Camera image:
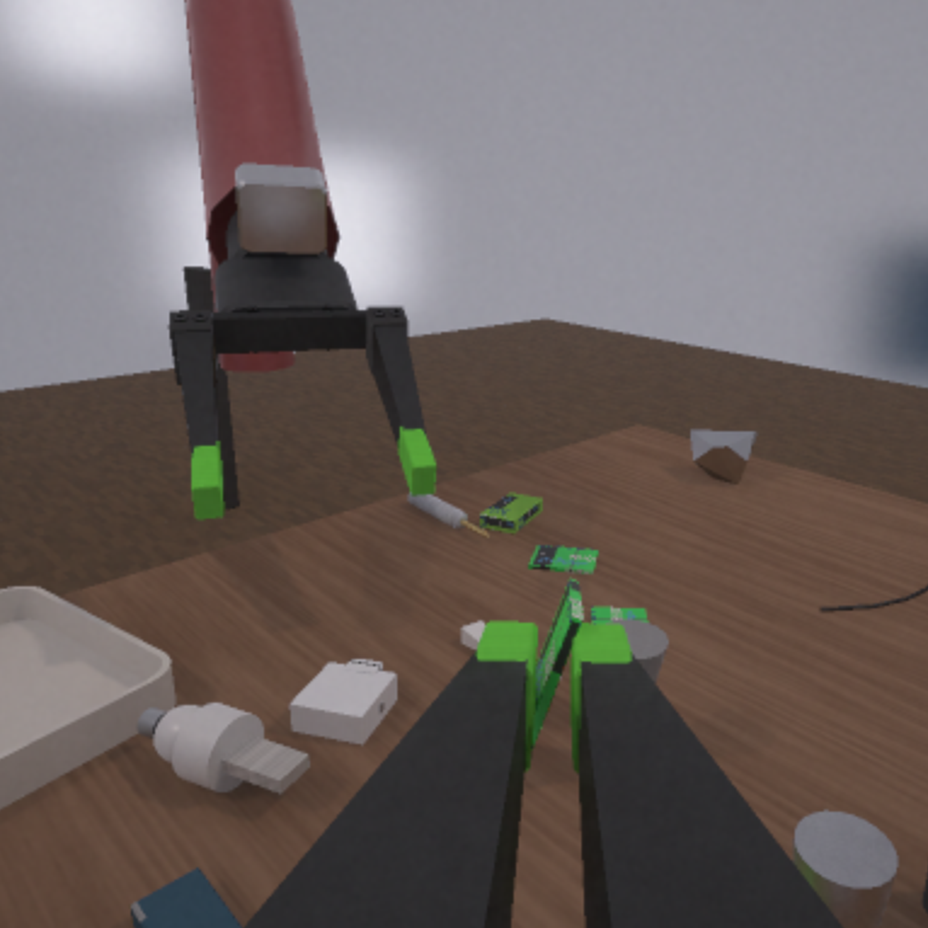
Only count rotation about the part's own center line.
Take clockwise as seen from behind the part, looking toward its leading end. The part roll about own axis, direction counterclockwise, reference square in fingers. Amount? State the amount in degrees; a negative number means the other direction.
-19.8

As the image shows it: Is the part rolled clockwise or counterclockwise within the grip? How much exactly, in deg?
clockwise, 19.8°

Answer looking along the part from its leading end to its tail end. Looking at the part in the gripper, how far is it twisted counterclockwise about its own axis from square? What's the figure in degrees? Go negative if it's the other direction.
19.8
